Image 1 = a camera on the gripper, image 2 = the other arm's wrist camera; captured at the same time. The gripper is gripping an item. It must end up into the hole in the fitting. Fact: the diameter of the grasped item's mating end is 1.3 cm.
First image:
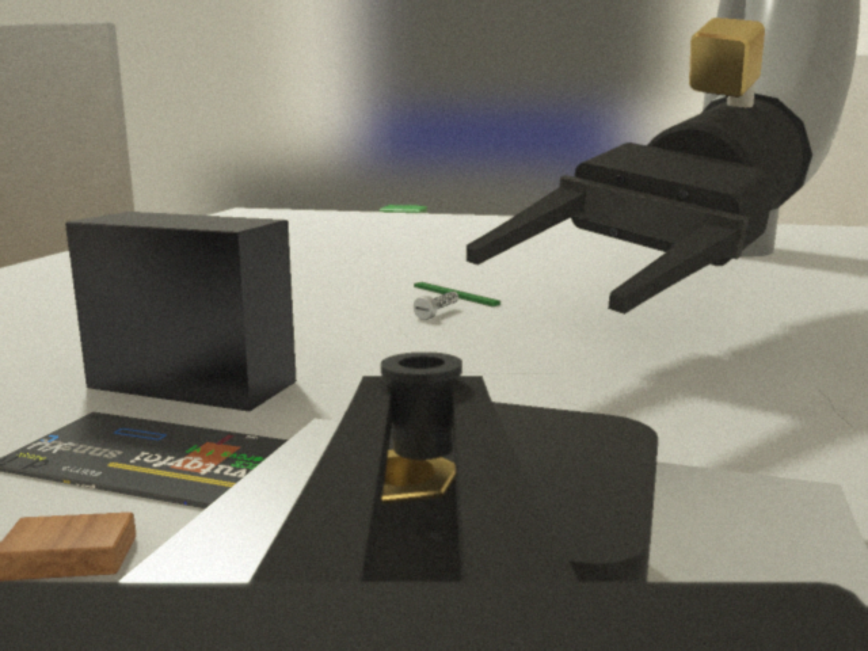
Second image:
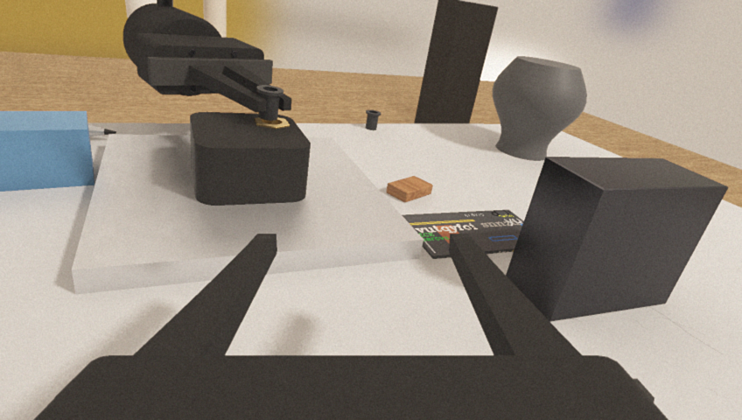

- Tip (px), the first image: (423, 448)
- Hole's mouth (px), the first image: (401, 470)
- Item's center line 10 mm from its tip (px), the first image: (422, 404)
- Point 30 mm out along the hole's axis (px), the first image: (400, 337)
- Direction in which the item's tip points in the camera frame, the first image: [0.01, 0.97, 0.23]
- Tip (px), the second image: (267, 117)
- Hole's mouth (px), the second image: (271, 121)
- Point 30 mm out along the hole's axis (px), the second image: (274, 77)
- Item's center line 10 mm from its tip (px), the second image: (269, 102)
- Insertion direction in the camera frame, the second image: [-0.15, 0.89, 0.44]
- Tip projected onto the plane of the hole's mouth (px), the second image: (267, 122)
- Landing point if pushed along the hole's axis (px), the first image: (423, 465)

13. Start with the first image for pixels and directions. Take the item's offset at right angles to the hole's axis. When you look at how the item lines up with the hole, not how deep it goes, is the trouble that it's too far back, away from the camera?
Yes

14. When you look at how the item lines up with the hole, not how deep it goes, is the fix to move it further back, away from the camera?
No

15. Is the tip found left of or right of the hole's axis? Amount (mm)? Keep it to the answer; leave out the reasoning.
5 mm right

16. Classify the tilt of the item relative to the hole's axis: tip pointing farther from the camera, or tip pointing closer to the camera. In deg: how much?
2.6° closer

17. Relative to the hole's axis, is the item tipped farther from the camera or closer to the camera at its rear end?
Farther
